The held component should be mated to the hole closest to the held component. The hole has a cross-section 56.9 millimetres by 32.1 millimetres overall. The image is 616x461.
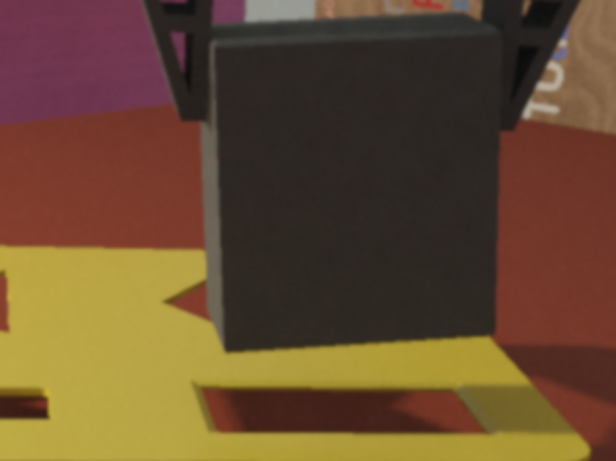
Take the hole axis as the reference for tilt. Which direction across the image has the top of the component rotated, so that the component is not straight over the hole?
Left
